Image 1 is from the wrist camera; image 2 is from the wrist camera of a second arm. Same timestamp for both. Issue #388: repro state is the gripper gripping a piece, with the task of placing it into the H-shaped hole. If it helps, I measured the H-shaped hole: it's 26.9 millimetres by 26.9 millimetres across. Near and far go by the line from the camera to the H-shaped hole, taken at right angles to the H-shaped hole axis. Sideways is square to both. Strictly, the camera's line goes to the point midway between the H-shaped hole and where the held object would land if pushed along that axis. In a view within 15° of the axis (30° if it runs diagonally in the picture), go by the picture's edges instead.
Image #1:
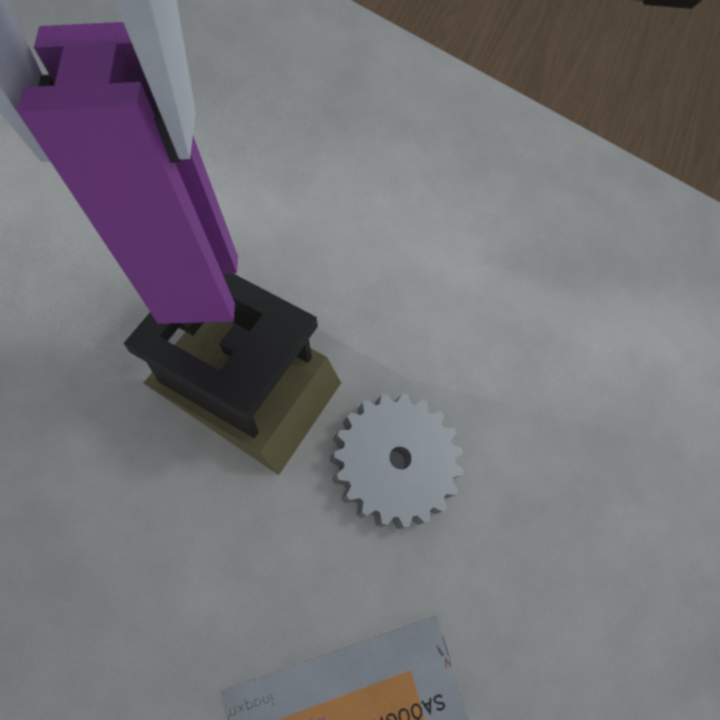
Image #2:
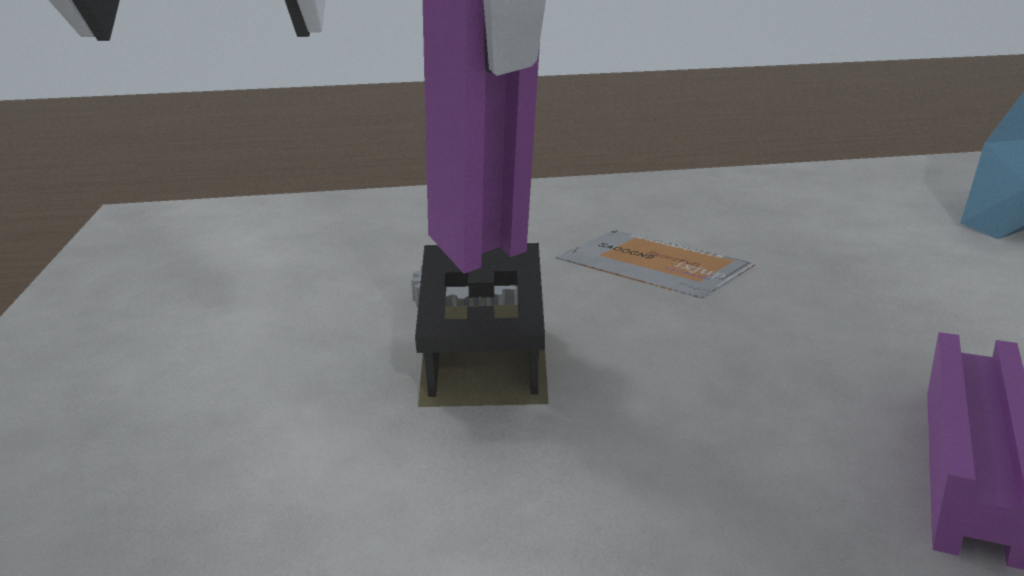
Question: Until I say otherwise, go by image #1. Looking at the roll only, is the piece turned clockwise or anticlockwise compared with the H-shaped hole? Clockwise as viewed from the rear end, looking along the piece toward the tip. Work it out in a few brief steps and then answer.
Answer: Across its tip, its midline runs from (162,290) to (235,288)
Matched to the H-shaped hole, that would run from (169,273) to (229,305)
So it's rolled about 32° anticlockwise
=> anticlockwise
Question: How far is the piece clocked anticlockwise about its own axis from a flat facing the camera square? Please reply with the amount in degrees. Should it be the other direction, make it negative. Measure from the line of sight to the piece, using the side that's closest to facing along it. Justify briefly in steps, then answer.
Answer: Across its tip, its midline runs from (162,290) to (235,288)
Square to the camera, that would run from (164,305) to (232,273)
So it's rolled about 27° clockwise
=> -27
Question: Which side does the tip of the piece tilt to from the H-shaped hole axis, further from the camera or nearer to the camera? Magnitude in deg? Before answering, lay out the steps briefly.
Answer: Tip at (198,289)
50 mm back along its center line: (151,194)
If it were straight, that would be at (159,188)
The difference has a component of 3.0 px nearer to the camera
At about 2.83 px/mm, that's 3.0 / 2.83 = 1.1 mm
Its rear end leans asin(1.1 / 50) = 1° that way, so its tip points further from the camera
=> further, 1°
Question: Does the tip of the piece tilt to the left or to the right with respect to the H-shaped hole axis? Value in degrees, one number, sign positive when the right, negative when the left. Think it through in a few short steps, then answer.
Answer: Tip at (198,289)
50 mm back along its center line: (151,194)
If it were straight, that would be at (159,188)
The difference has a component of 10.0 px to the left
At about 3.77 px/mm, that's 10.0 / 3.77 = 2.7 mm
Its rear end leans asin(2.7 / 50) = 3° that way, so its tip points to the right
=> 3
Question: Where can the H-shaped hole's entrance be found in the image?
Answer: (211,324)
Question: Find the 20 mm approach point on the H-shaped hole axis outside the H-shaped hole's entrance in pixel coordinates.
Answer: (200,295)
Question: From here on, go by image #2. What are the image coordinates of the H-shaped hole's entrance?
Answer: (480,294)
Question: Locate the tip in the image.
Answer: (477,243)
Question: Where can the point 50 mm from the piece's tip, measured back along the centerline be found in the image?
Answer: (479,114)
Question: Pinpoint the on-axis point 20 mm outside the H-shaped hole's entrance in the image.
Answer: (478,249)
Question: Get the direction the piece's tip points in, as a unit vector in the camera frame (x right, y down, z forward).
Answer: [-0.04, 0.77, 0.64]
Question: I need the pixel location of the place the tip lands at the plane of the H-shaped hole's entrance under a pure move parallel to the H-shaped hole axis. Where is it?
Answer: (479,294)
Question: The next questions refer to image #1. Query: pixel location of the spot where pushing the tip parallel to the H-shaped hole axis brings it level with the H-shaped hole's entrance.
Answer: (212,323)
